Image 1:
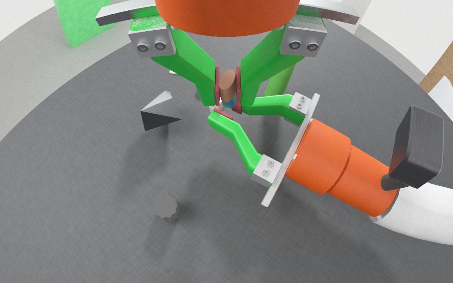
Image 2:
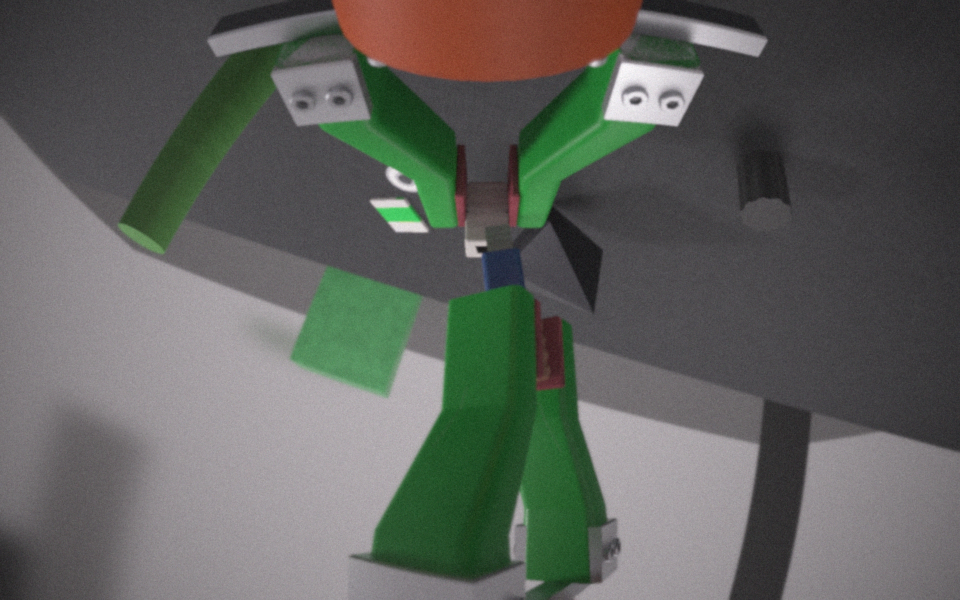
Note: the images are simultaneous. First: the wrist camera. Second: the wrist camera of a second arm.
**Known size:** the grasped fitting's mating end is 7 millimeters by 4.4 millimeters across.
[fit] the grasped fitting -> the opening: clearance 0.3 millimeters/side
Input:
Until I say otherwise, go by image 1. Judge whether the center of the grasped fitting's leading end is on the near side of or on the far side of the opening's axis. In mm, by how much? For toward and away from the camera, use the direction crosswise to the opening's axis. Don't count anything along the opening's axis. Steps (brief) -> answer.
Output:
Image 1: tip at x=230, y=106, opening at x=217, y=96
Image 2: tip at x=497, y=229, opening at x=487, y=249
Let g be the gap along the axis, d the offset away from image 1's camera, and s the offset to the right in image 1
s ≈ 10.5 mm
In image 1 it looks -8.7 mm out along the axis: 0.51 g + 0.86 d - 0.05 s = -8.7
In image 2 it looks -5.9 mm out along the axis: 0.88 g + 0.26 d - 0.4 s = -5.9
Solving: g = 1.1 mm, d = -10.1 mm
Final answer: 10.1 mm to the near side

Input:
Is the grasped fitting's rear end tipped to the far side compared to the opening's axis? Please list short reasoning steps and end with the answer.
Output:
If it were straight, the grasped fitting would be seen about 28° from end-on
It's seen about 23° from end-on
Its rear end leans 28 - 23 = 5° to the near side, so its tip points to the far side
Final answer: No

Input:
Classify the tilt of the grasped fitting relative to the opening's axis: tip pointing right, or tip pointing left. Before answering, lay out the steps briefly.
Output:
Tip at x=230, y=106
30 mm back along its center line: x=228, y=89
If it were straight, that would be at x=230, y=85
The difference has a component of 2.7 px left
At about 1.46 px/mm, that's 2.7 / 1.46 = 1.8 mm
Its rear end leans asin(1.8 / 30) = 3° that way, so its tip points right
Final answer: Right

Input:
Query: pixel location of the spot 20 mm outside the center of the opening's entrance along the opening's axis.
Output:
x=216, y=83

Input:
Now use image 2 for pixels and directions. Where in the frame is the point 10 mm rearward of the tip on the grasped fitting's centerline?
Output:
x=501, y=260

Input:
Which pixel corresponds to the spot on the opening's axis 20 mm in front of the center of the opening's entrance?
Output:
x=487, y=309

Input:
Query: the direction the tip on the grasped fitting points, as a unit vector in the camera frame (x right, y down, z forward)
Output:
[-0.10, -0.92, 0.38]

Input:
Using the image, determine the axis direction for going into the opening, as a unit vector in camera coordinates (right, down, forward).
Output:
[0.00, -0.92, 0.39]

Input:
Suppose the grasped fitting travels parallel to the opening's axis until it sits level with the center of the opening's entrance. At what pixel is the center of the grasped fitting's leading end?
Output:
x=497, y=225

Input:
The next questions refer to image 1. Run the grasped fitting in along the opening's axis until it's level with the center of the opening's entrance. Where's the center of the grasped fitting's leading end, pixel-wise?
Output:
x=230, y=106
